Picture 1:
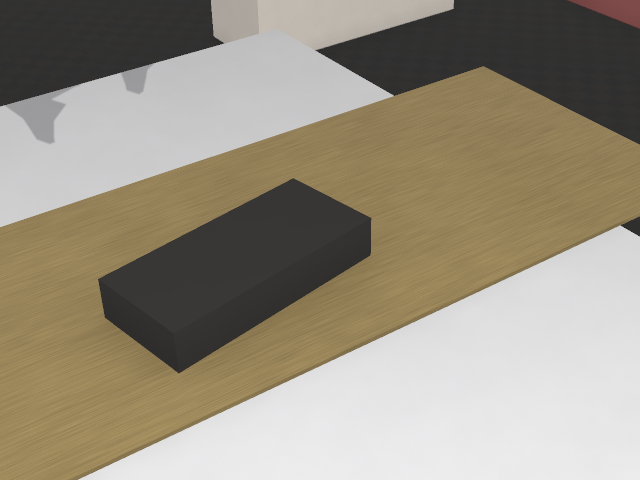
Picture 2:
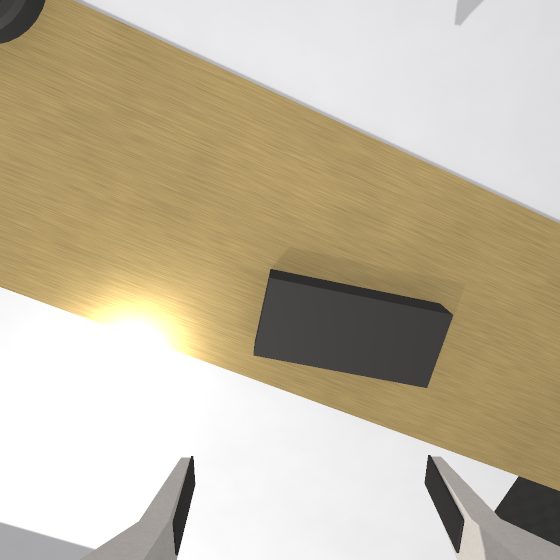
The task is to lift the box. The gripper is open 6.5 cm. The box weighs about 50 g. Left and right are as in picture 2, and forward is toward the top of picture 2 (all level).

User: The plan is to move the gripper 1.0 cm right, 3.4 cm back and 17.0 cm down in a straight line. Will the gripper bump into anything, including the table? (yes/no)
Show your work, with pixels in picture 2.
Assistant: Path of the gripper's tip: (310, 469) to (303, 332)
Height above the table: 20.1 cm to 3.0 cm
Nothing is in the way.
Answer: no
